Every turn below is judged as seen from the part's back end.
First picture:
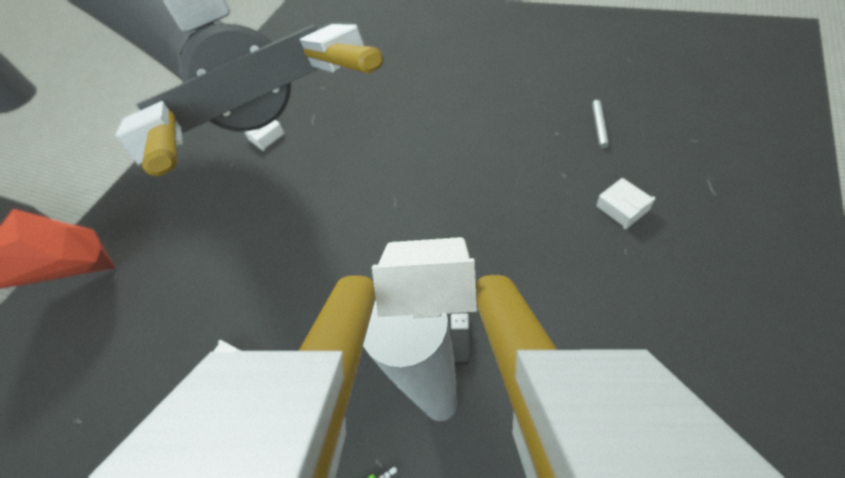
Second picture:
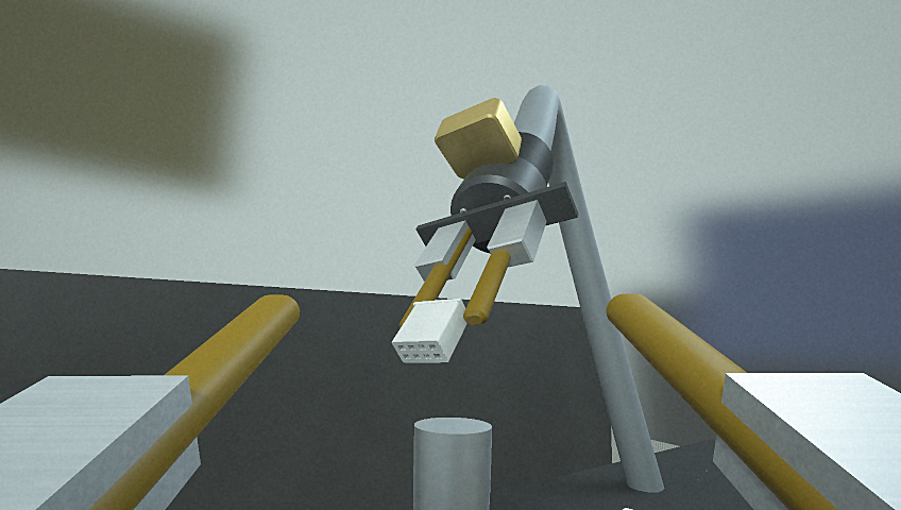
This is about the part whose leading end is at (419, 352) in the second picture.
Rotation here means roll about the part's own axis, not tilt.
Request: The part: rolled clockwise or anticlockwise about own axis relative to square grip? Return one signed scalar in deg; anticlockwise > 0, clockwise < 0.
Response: 4.5

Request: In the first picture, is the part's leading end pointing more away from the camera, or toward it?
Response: Away
